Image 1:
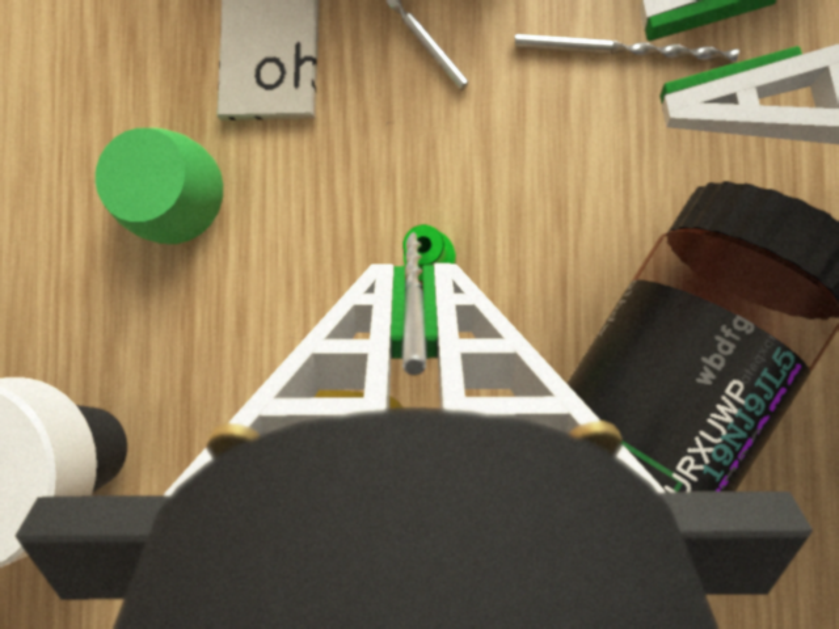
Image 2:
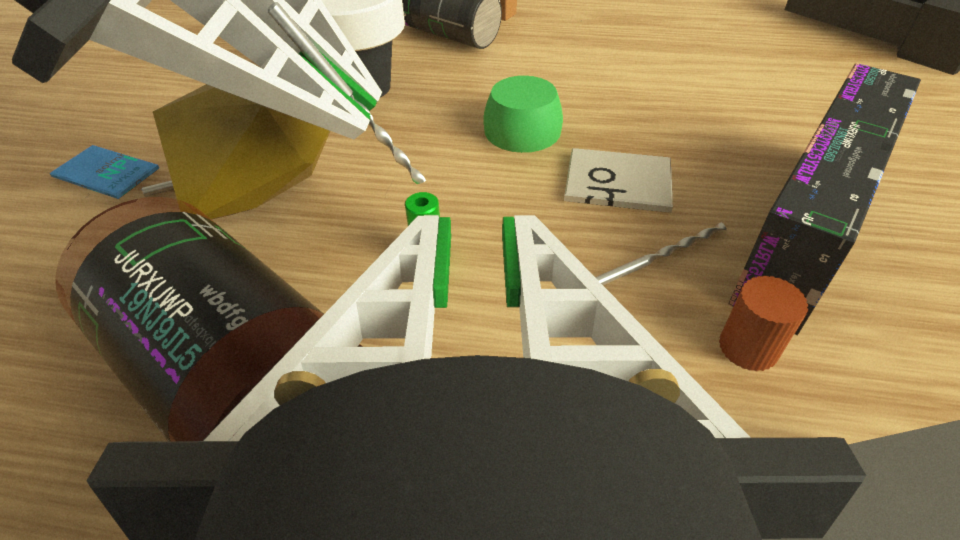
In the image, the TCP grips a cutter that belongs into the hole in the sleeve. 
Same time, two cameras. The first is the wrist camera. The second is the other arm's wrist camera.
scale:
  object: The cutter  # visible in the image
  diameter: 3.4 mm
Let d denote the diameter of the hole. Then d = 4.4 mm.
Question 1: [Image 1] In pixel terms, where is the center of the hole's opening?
x=423, y=244

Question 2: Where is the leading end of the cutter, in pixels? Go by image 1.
x=413, y=239

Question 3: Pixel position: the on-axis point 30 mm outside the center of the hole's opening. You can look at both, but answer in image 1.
x=407, y=217

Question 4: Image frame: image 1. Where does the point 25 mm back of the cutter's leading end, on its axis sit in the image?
x=413, y=277

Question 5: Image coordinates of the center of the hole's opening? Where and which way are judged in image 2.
x=421, y=201

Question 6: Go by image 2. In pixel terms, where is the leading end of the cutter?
x=421, y=181

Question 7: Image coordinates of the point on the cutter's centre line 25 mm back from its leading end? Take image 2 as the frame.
x=368, y=119

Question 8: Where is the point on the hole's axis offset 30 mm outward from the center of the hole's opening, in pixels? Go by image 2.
x=410, y=115

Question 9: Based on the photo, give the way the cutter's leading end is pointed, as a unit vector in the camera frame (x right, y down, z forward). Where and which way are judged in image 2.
[0.51, 0.58, 0.64]

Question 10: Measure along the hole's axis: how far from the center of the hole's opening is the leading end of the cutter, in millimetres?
6.5 mm

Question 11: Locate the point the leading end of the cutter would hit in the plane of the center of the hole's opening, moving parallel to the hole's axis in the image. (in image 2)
x=423, y=198

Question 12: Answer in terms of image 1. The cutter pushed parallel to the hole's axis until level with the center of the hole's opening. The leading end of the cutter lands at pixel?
x=416, y=244

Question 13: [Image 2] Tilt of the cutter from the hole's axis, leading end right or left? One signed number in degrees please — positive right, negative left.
29.1

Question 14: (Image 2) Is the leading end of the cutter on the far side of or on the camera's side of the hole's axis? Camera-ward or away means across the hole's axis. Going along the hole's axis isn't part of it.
Far side

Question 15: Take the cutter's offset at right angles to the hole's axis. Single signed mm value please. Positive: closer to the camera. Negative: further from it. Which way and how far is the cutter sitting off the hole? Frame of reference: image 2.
-1.5

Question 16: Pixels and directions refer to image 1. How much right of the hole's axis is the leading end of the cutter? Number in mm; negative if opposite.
-1.6

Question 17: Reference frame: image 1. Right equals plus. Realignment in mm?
1.6 mm
